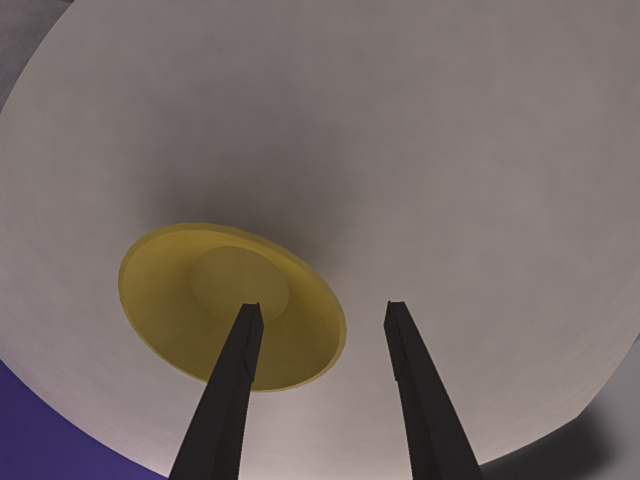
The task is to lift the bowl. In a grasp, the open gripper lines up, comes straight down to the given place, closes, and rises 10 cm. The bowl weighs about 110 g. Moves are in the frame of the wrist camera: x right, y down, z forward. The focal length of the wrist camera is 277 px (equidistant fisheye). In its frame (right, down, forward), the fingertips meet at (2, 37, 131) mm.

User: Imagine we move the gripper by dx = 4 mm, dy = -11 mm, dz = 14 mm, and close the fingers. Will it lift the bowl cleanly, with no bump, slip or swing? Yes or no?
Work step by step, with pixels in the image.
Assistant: Open fingertips: (273, 289) and (386, 287)
Their height above the table: 25 mm
Way in: clear.
The fingers overlap it by 16 mm from their tips.
Width at the pads: 22 mm
Once gripped, the pads press on it about 20° from head-on.
Weight: about 110 g
Center of mass: (233, 304), 59 mm horizontally from the middle of where it's gripped
That's more twist than the pads can resist.
Answer: No

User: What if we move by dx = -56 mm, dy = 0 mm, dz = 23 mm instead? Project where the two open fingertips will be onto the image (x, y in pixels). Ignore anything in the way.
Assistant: (183, 300) and (279, 303)

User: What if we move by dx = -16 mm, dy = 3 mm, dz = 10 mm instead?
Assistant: (237, 314) and (351, 315)

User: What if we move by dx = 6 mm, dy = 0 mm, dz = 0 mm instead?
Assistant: (274, 315) and (397, 312)
